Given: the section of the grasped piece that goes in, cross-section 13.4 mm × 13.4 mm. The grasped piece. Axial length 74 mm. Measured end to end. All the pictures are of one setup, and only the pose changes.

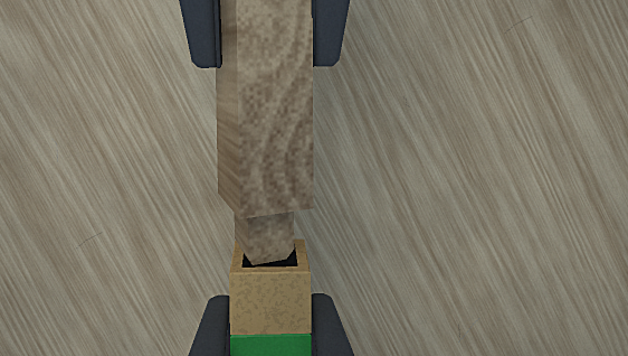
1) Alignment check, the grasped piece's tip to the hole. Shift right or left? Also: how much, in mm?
1.8 mm right
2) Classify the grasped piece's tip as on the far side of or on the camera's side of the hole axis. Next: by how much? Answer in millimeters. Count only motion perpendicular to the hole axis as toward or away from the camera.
0.4 mm to the camera's side
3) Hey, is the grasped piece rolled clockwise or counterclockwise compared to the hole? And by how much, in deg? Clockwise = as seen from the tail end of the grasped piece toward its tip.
19.9 deg counterclockwise
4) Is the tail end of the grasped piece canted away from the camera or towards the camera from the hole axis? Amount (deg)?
0.0 deg
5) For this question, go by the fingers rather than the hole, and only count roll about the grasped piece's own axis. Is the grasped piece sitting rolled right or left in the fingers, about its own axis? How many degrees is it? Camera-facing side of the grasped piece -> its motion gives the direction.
19.9 deg right
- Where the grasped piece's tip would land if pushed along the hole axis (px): [263, 255]
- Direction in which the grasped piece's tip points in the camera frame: [0.01, 1.00, 0.07]

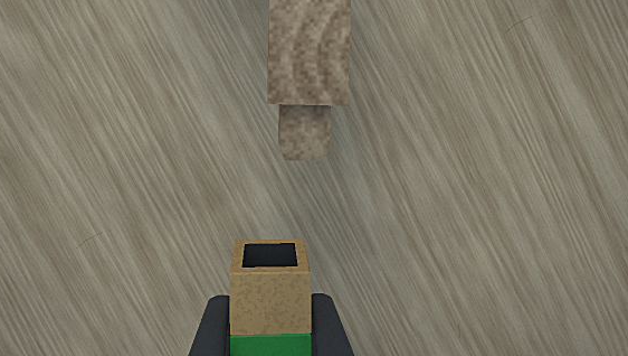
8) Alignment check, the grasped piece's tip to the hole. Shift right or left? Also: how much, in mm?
9.5 mm left
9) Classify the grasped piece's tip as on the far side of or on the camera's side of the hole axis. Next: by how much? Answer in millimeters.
0.2 mm to the far side
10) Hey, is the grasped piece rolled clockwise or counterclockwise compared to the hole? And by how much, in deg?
0.3 deg counterclockwise
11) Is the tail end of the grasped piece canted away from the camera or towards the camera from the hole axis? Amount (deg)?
1.2 deg away
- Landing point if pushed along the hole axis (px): [302, 254]
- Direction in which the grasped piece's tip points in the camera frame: [-0.03, 1.00, 0.05]

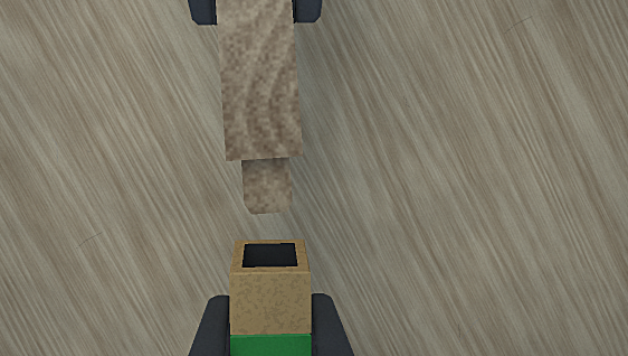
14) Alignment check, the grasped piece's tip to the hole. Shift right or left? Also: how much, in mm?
0.1 mm left
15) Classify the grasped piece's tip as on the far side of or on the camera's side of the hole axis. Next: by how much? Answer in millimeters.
1.9 mm to the far side
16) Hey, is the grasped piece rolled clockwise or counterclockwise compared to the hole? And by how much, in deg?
1.6 deg clockwise
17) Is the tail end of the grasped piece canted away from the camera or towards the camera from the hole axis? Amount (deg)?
6.9 deg away
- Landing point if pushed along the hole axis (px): [270, 251]
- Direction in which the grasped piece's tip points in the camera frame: [0.07, 1.00, -0.05]

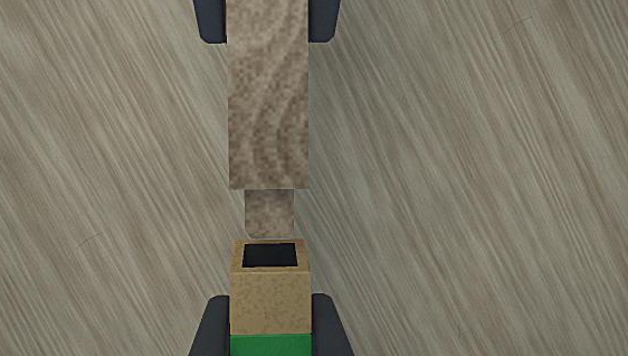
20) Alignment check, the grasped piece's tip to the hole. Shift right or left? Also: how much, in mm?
0.0 mm
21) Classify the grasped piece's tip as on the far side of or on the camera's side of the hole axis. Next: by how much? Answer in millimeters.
0.0 mm
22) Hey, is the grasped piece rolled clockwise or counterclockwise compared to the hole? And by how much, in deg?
0.0 deg
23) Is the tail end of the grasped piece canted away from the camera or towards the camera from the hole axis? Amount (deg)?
0.0 deg
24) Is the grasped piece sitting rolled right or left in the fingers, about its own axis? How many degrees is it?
0.0 deg
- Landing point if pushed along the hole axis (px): [269, 254]
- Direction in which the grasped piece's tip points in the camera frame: [0.01, 1.00, 0.07]
